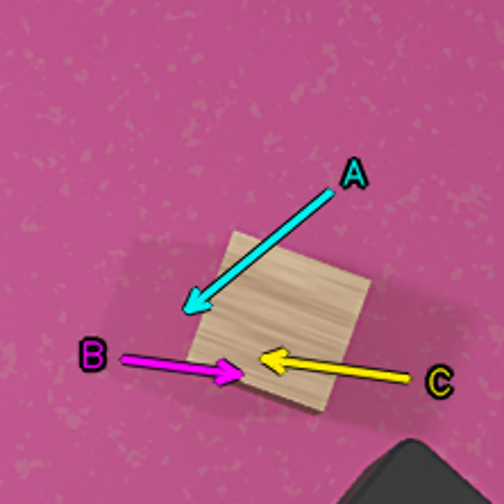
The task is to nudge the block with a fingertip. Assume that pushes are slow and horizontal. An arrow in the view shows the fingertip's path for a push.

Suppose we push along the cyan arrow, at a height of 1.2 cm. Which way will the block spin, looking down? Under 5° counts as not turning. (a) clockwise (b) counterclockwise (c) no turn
b
